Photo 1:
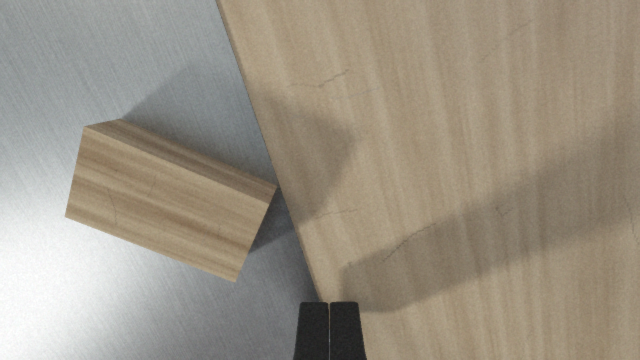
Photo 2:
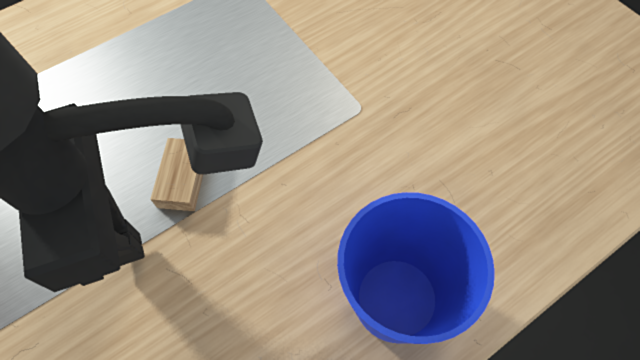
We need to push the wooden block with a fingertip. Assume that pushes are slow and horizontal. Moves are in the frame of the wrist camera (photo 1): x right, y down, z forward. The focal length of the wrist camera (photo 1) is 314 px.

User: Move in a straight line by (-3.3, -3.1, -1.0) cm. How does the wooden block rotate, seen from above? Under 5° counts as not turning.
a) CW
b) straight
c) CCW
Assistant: b

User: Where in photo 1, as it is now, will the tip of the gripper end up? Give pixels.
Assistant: (231, 245)

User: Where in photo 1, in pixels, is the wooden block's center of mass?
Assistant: (177, 200)
